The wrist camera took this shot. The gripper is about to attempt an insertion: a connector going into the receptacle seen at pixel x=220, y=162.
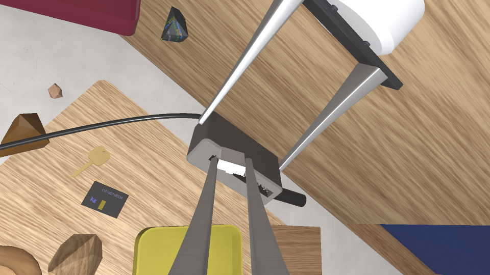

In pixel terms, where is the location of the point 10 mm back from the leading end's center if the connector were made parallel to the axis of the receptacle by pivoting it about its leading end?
[231, 163]

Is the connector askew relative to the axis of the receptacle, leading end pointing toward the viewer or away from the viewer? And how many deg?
10° away

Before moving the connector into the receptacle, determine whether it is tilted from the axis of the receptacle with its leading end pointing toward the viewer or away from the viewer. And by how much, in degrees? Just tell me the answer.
10° away

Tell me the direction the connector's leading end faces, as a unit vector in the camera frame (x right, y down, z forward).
[-0.03, -0.41, 0.91]

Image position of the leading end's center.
[231, 153]

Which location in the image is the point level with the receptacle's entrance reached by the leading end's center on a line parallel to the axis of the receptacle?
[231, 150]

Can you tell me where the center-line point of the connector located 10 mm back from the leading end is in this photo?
[231, 160]

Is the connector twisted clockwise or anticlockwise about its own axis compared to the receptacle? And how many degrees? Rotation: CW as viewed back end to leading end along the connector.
21° anticlockwise

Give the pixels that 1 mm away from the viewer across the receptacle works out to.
1.2

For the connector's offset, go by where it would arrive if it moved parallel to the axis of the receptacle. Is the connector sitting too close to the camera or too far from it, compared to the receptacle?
Too close

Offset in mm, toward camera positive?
10.9 mm

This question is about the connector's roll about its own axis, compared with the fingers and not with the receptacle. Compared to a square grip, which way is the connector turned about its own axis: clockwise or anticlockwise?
Clockwise

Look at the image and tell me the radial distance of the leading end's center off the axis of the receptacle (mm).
12.7
